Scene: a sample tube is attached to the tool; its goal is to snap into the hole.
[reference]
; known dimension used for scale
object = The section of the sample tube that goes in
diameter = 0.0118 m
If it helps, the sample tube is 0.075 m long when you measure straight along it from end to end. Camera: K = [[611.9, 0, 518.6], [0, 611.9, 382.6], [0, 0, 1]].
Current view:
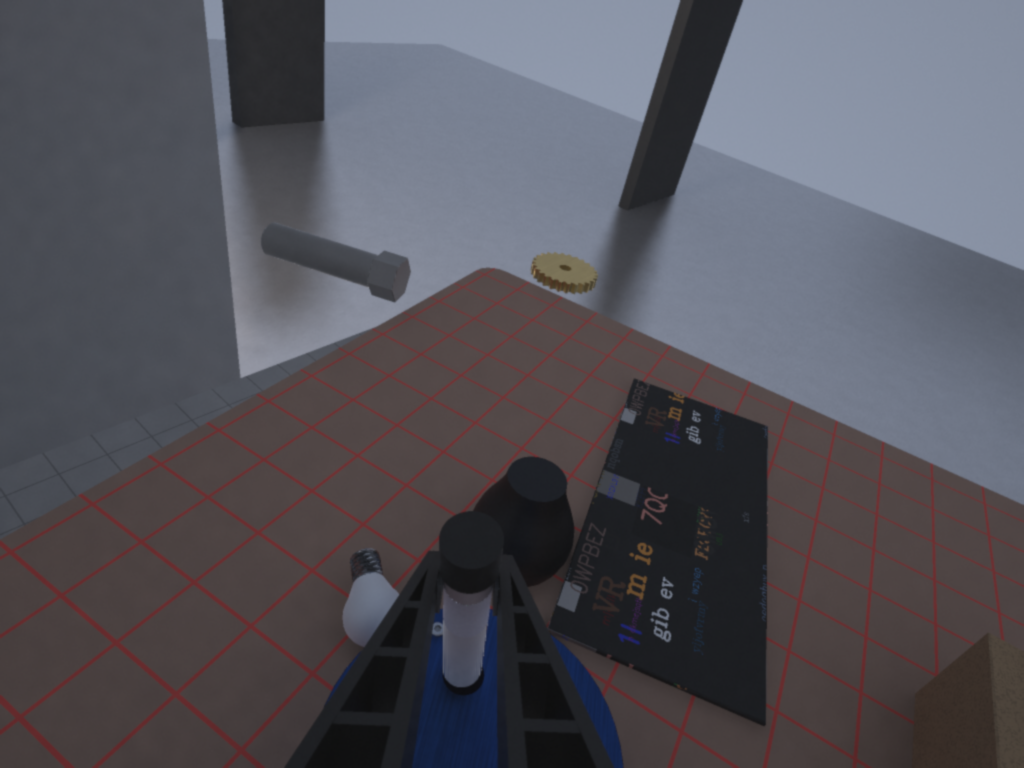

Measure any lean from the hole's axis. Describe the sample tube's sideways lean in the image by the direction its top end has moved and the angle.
Left, 4°
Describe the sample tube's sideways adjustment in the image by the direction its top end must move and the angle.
Right, 4°
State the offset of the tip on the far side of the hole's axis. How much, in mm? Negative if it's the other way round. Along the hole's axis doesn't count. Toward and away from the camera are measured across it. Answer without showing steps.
-0.2
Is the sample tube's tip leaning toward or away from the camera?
It's leaning away from the camera.
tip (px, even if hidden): [462, 667]
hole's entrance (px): [463, 674]
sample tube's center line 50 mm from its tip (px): [467, 592]
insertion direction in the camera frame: [-0.19, 0.78, 0.59]
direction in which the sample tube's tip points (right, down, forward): [-0.09, 0.70, 0.71]
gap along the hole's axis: 3.7 mm
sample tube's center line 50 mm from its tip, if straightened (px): [488, 568]
